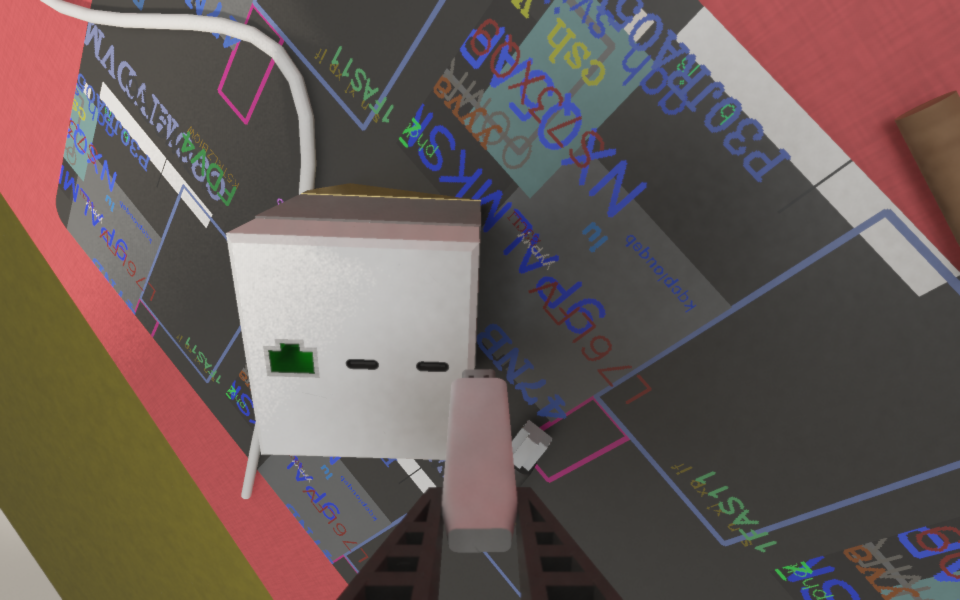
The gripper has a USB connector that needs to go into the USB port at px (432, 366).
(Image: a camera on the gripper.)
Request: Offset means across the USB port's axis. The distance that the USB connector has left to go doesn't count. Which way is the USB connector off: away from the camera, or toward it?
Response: toward
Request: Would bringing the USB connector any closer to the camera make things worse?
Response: Yes
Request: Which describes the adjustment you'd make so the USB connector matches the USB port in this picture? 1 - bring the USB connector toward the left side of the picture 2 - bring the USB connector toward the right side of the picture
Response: 1
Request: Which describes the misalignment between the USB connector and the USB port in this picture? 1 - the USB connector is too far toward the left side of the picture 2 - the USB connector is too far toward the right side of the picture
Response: 2
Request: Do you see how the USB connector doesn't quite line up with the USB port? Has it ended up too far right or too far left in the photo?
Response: It's ended up too far right.
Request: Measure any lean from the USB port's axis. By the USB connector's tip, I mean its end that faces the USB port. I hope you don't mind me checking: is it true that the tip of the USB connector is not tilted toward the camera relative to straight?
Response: No
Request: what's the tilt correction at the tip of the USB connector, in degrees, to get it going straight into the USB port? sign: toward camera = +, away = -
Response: -5.1°
